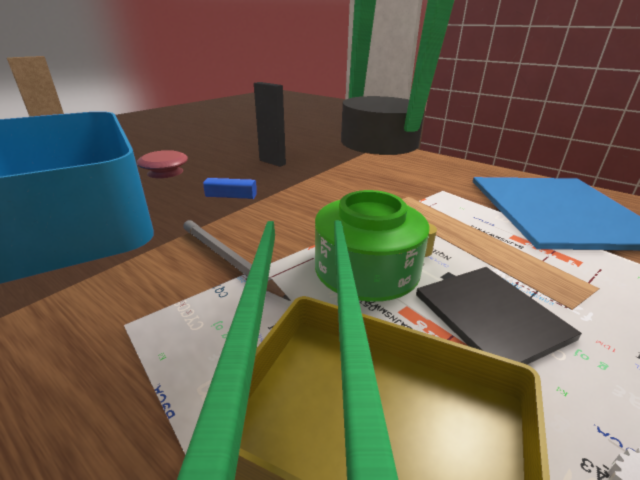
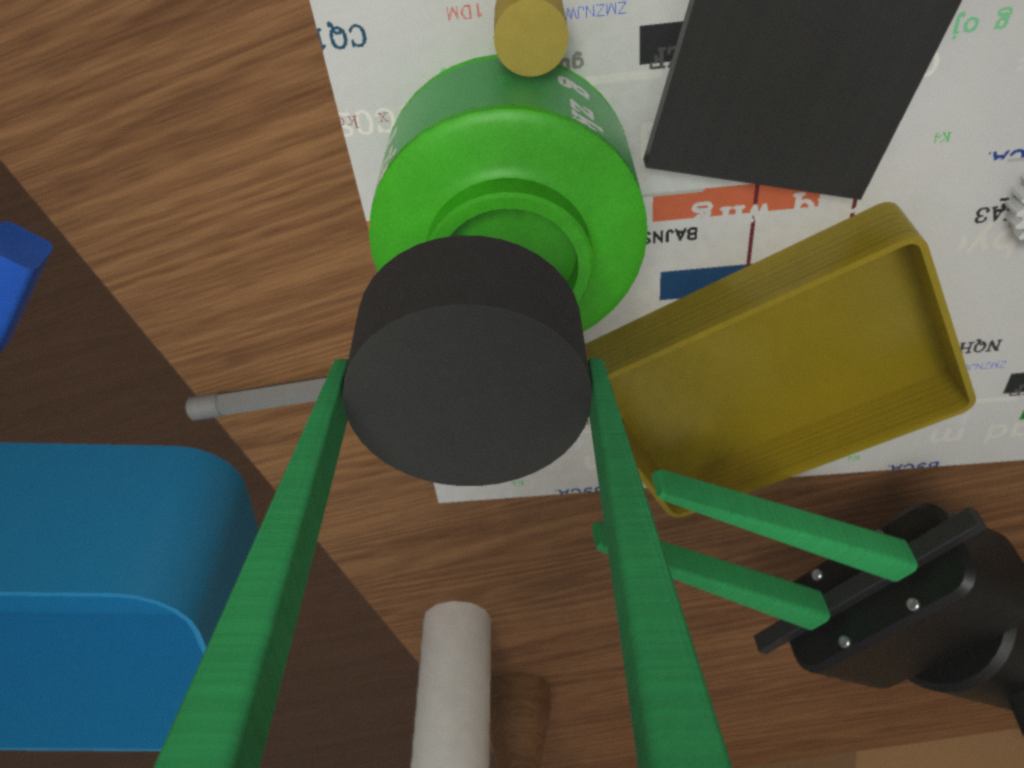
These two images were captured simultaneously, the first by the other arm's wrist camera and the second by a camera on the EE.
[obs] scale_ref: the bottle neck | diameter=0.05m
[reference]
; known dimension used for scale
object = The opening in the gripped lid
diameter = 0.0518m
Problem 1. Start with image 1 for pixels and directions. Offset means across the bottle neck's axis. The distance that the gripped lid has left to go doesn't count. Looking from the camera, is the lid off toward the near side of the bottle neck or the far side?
Far side
